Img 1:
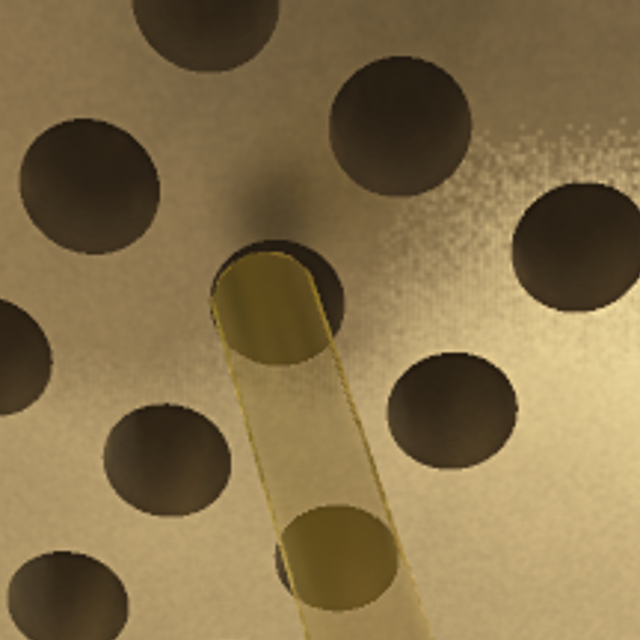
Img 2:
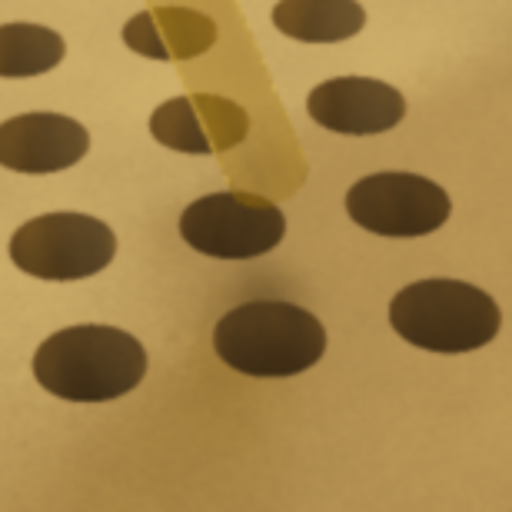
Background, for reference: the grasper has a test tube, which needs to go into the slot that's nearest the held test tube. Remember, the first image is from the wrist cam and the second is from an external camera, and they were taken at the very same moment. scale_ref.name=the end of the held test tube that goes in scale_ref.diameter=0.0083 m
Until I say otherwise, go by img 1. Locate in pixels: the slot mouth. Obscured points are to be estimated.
(277, 304)
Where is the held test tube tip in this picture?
(261, 289)
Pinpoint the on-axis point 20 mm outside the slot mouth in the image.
(268, 416)
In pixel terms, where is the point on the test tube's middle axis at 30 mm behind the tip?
(346, 564)
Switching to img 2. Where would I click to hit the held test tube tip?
(272, 183)
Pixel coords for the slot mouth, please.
(232, 224)
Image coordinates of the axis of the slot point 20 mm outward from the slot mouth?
(234, 69)
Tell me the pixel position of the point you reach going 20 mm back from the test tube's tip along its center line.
(204, 29)
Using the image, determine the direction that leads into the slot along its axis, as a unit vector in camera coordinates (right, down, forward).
[0.00, 0.80, 0.60]
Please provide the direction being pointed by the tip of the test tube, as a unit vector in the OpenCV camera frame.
[0.34, 0.77, 0.54]
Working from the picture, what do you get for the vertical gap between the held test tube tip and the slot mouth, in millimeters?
7.6 mm
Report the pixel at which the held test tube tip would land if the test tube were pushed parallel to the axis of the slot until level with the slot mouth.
(270, 240)
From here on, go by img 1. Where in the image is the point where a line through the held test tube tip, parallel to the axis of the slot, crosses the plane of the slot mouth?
(265, 251)
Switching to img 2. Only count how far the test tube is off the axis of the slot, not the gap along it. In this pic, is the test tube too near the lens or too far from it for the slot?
Too near
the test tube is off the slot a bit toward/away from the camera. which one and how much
toward, 2.5 mm
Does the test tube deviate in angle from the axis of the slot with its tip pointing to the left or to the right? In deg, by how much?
right, 20°
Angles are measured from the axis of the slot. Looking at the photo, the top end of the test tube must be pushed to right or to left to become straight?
right
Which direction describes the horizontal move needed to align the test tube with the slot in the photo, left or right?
Left
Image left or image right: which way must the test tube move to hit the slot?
Image left
